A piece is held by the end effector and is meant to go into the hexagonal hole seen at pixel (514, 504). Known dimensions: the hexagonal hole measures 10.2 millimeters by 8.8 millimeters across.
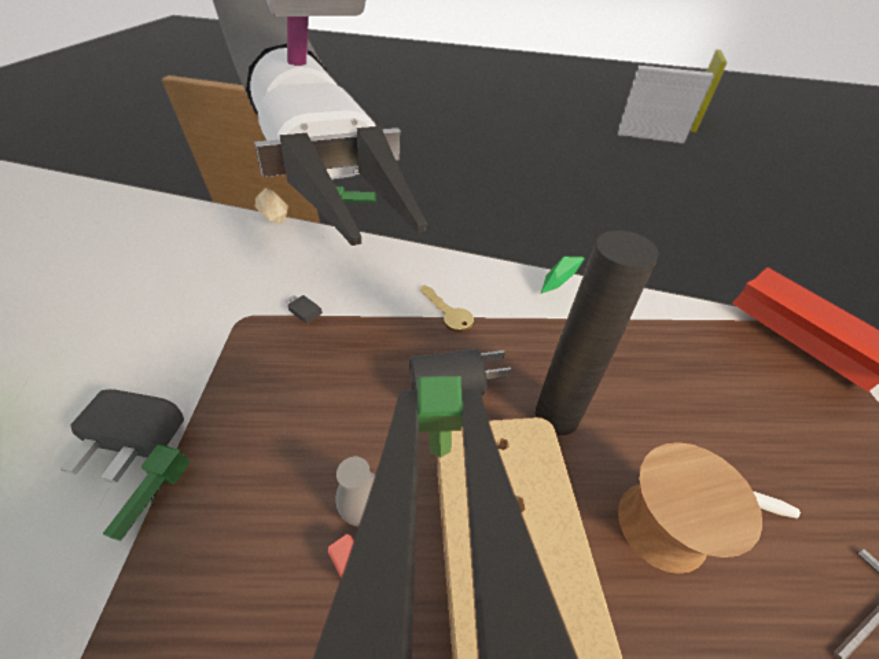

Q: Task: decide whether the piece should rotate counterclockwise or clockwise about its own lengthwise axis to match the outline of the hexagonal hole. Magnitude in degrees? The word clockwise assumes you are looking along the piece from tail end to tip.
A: Counterclockwise, 4 degrees
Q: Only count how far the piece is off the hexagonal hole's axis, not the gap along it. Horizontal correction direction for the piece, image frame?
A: right
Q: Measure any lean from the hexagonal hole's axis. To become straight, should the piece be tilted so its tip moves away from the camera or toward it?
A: It should be tilted so its tip moves toward the camera.
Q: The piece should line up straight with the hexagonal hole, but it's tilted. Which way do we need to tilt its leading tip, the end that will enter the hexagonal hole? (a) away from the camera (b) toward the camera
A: b
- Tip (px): [440, 445]
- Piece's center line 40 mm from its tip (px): [439, 398]
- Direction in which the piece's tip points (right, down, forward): [0.01, 0.58, 0.82]
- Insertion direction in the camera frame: [-0.01, 0.68, 0.74]
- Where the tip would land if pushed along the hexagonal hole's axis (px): [439, 492]
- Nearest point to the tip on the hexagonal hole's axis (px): [532, 459]
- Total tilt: 7 degrees
